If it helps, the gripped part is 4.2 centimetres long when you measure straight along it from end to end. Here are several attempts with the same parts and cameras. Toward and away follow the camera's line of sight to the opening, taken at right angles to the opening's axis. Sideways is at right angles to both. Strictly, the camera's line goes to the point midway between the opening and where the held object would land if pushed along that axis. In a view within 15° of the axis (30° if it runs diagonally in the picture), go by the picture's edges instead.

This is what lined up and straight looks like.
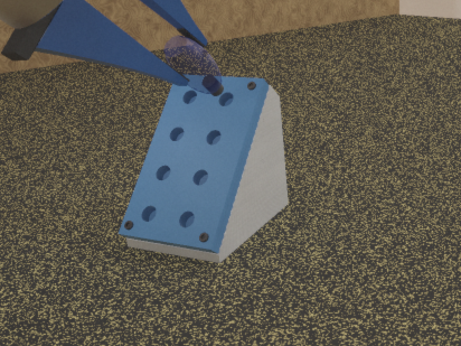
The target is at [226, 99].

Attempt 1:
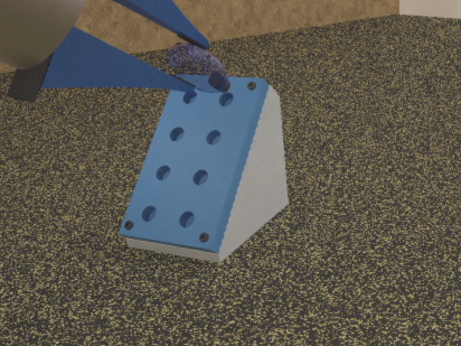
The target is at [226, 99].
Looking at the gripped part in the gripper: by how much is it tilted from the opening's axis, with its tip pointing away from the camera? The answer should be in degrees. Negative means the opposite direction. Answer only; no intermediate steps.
+5

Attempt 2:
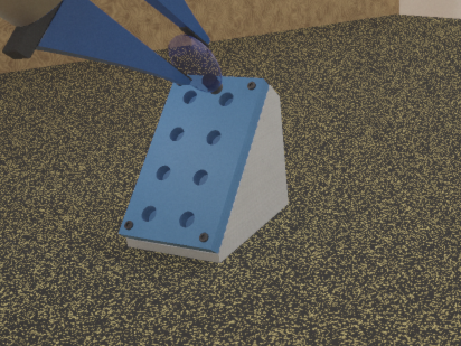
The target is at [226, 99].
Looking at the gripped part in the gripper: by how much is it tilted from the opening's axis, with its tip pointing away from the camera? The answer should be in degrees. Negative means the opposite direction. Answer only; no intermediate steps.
+5

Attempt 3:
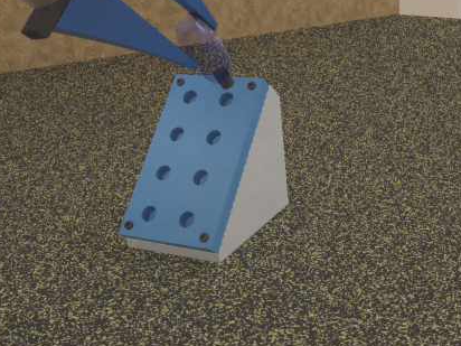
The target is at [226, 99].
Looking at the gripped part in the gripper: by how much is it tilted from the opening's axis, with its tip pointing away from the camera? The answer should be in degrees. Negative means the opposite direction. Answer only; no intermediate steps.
-17

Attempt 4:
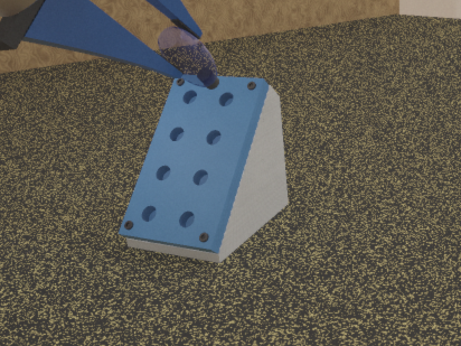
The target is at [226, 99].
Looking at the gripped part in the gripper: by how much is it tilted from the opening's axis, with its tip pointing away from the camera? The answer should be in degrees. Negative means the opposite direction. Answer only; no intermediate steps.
0

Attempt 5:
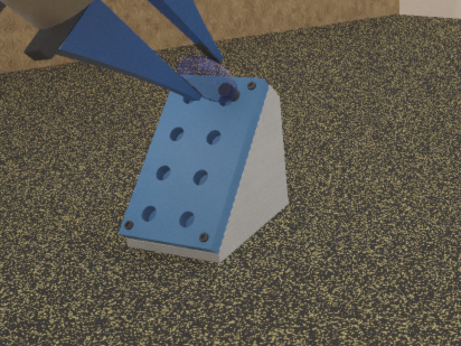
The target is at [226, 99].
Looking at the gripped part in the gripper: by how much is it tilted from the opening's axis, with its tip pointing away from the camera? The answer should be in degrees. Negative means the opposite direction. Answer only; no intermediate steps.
+5

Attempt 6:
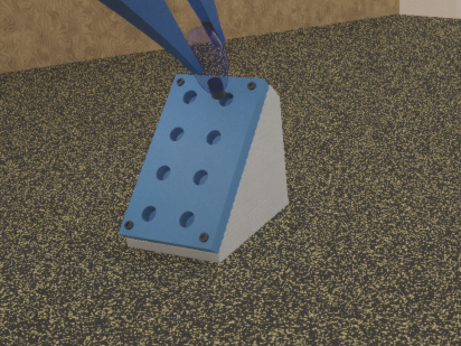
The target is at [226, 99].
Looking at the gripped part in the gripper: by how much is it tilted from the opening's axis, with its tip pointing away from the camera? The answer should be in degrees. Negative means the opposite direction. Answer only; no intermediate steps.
-3

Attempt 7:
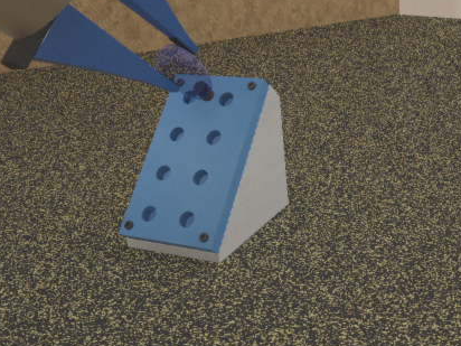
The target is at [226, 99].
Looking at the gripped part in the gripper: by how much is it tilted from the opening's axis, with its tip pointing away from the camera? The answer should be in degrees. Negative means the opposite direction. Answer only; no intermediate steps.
0
